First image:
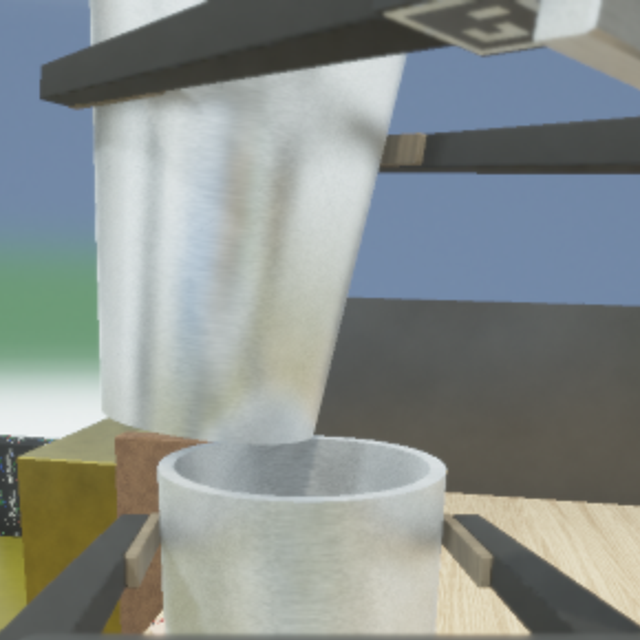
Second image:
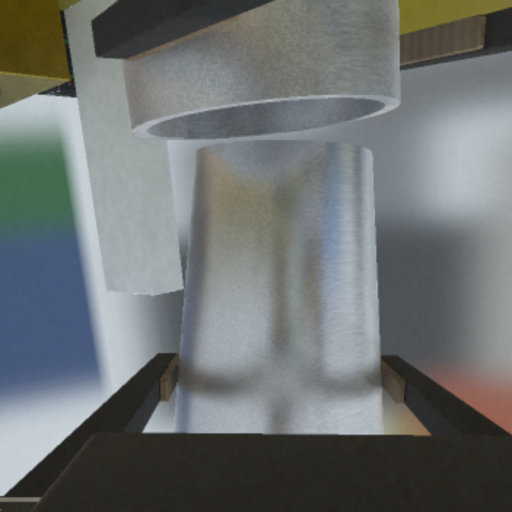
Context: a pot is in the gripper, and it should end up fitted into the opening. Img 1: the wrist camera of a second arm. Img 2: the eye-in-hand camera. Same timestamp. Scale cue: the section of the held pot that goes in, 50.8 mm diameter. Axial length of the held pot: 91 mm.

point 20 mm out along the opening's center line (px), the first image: [302, 371]
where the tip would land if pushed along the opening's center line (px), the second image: [281, 132]
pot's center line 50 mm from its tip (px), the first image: [232, 198]
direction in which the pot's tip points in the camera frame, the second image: [0.01, -0.98, -0.21]
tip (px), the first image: [208, 419]
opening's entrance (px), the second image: [264, 121]
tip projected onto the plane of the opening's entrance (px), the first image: [209, 444]
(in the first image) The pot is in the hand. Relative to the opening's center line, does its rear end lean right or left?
right
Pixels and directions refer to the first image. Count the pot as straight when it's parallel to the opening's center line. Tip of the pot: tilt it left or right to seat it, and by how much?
Right by 7°
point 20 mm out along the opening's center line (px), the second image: [272, 207]
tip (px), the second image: [283, 154]
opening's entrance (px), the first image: [301, 463]
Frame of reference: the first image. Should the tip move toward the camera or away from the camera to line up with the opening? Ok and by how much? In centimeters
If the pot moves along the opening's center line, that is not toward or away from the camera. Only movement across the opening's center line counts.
toward, 2.02 cm
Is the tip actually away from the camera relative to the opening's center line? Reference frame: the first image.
yes
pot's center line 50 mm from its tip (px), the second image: [279, 324]
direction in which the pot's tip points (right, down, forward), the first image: [-0.13, 0.95, 0.29]
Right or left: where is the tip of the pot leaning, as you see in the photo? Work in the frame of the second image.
right
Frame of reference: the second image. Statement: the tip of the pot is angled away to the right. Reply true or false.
true
